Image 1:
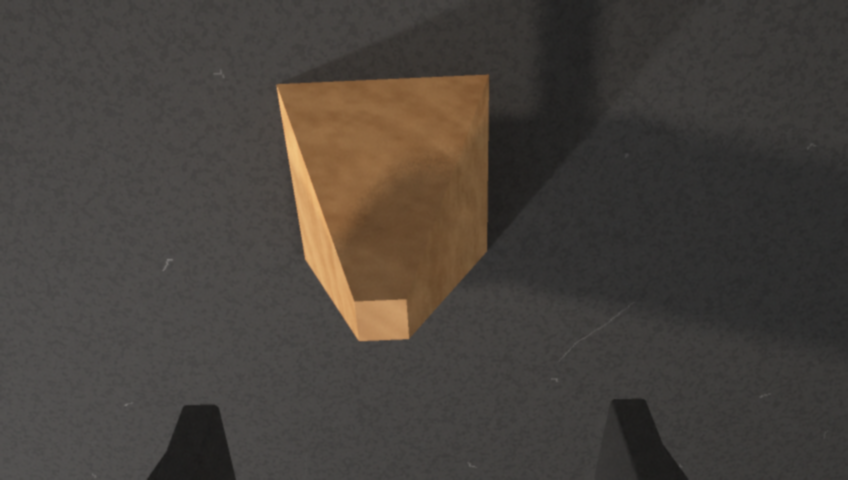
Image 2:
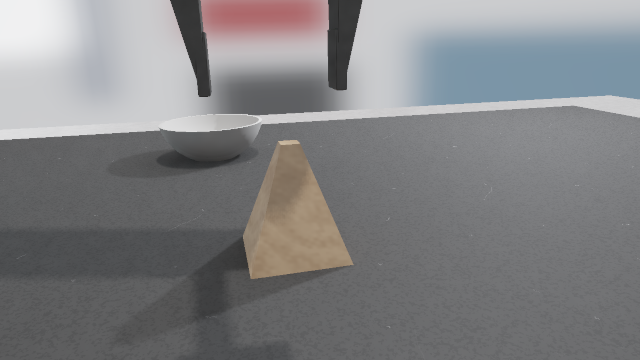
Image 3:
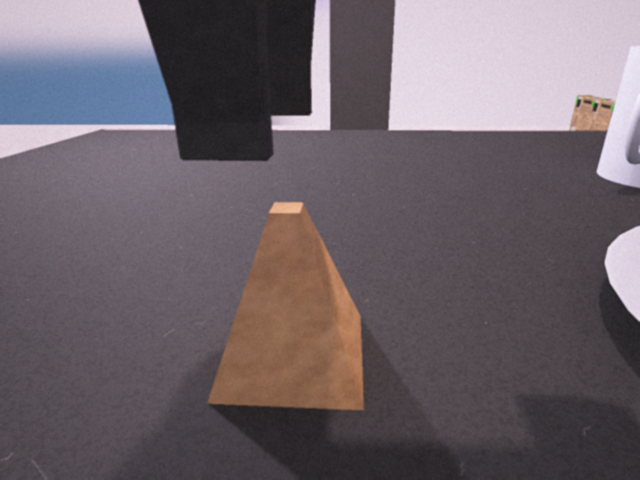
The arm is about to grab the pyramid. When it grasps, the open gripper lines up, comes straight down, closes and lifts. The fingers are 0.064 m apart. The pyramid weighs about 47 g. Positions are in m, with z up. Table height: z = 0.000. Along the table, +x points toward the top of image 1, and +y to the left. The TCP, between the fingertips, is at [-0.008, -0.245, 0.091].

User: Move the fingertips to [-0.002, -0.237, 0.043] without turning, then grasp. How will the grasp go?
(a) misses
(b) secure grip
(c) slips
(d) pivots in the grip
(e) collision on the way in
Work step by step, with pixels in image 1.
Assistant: Open fingertips: [238, 258] and [521, 255]
Their height above the table: 0.043 m
Way in: clear.
The fingers overlap it by 0.021 m from their tips.
Width at the pads: 0.024 m
Once gripped, the pads press on it about 20° from head-on.
Weight: about 47 g
Center of mass: [388, 209], 0.002 m horizontally from the middle of where it's gripped
The pads can hold that.
Answer: b

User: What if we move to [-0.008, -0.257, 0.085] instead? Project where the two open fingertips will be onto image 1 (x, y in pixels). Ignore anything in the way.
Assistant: [306, 417] and [662, 412]

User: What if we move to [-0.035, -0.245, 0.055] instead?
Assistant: [280, 398] and [549, 394]

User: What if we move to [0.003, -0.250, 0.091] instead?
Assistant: [252, 397] and [644, 392]

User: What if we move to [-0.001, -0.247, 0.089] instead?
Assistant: [236, 407] and [614, 402]

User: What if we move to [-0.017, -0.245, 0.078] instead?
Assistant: [251, 423] and [578, 418]
